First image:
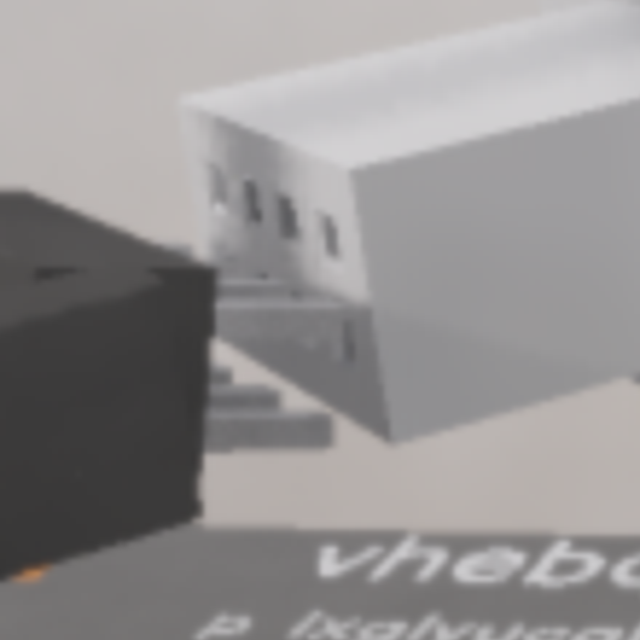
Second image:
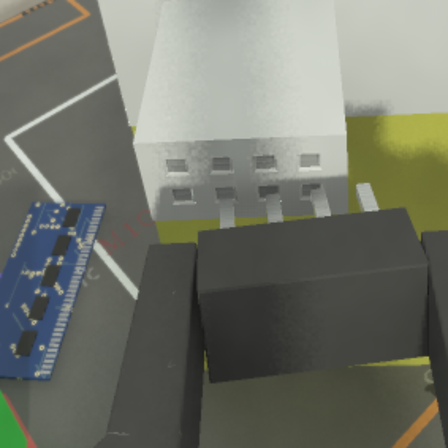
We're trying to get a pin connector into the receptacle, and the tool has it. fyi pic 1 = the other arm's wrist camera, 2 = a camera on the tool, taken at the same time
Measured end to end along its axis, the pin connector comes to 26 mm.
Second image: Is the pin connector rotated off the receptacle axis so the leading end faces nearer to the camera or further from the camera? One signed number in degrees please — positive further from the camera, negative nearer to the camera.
16.0
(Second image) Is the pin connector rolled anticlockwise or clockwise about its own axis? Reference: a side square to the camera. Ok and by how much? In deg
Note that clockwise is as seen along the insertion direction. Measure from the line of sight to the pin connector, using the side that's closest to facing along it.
5.3° clockwise
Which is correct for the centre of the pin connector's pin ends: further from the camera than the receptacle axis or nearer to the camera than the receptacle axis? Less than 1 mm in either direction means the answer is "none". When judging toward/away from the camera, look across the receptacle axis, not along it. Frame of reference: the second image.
Further
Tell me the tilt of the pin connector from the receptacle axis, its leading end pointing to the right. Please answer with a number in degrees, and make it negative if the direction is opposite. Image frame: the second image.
-5.3
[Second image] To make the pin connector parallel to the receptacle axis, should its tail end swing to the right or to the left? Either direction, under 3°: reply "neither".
Left
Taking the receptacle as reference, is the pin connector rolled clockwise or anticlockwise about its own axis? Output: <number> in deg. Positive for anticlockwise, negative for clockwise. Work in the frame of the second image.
-0.3
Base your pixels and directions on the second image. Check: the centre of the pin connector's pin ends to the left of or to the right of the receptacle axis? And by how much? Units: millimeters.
9.4 mm right
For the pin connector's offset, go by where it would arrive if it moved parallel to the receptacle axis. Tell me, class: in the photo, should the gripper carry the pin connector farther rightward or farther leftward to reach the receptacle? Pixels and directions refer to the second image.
It should carry it farther leftward.
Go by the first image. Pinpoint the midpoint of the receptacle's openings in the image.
(276, 261)
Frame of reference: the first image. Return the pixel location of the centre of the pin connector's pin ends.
(253, 340)
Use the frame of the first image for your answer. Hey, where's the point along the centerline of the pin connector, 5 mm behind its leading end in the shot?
(194, 340)
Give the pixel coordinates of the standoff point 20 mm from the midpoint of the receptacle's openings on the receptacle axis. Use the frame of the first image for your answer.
(38, 321)
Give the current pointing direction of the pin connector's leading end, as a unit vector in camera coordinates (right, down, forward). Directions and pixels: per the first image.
[0.80, 0.07, 0.59]
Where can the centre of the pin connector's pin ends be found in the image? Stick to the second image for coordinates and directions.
(296, 216)
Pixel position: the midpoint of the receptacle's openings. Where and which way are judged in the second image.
(244, 179)
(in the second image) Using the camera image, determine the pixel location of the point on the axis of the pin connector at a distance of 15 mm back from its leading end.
(307, 274)
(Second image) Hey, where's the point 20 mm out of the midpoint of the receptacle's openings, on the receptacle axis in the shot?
(239, 277)
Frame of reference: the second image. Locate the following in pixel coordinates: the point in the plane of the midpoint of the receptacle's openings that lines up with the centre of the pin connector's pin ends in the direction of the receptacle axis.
(296, 188)
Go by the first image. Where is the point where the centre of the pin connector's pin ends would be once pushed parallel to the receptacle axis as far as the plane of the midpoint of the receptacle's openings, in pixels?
(326, 320)
